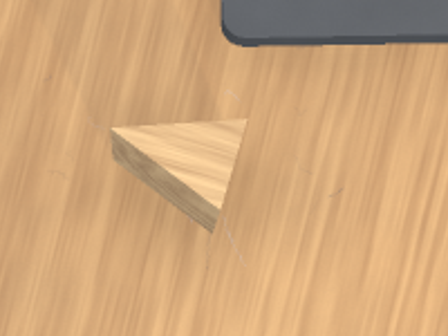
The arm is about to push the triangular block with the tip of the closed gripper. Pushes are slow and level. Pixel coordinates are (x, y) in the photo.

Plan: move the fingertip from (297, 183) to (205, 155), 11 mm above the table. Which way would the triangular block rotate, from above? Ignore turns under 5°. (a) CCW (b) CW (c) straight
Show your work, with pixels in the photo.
In the photo, it goes mostly left.
The center of mass is at (189, 167). Projected to the push's height, it's at (188, 174).
The push's line passes above the center of mass.
Pushing left, above the center of mass, turns it counterclockwise.
Answer: a
